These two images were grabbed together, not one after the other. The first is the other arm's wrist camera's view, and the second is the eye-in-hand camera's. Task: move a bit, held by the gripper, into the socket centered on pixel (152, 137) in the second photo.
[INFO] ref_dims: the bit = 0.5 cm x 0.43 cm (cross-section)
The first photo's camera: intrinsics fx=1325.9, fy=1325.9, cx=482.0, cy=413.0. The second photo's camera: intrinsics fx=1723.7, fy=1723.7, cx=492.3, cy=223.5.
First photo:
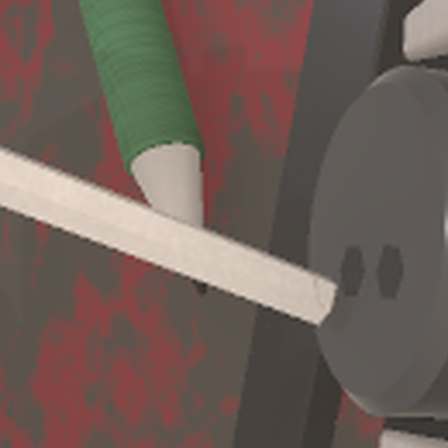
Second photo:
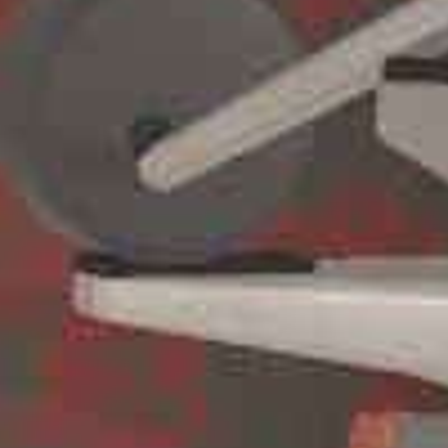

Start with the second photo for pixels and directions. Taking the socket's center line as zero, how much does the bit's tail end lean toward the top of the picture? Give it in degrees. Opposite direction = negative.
16
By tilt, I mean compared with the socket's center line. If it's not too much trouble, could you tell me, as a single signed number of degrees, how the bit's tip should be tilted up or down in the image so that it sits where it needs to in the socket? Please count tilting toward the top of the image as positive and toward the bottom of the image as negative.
+16°
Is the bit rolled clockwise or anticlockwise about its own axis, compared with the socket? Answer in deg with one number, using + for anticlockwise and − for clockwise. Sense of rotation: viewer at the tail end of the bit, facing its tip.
-16
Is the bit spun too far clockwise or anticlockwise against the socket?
clockwise
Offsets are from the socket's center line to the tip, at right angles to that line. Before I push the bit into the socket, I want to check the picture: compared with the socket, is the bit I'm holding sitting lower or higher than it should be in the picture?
lower
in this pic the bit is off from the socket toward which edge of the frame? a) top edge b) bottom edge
b
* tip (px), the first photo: (325, 302)
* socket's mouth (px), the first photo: (352, 271)
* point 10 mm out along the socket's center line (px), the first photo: (256, 263)
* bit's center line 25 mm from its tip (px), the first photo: (79, 206)
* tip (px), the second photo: (157, 169)
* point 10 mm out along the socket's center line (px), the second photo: (189, 143)
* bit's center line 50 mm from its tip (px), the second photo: (392, 44)
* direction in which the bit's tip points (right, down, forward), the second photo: [-0.54, 0.18, 0.82]
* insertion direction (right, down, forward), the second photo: [-0.55, -0.11, 0.83]
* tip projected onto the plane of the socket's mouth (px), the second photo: (148, 167)
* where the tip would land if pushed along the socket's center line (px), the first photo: (349, 303)
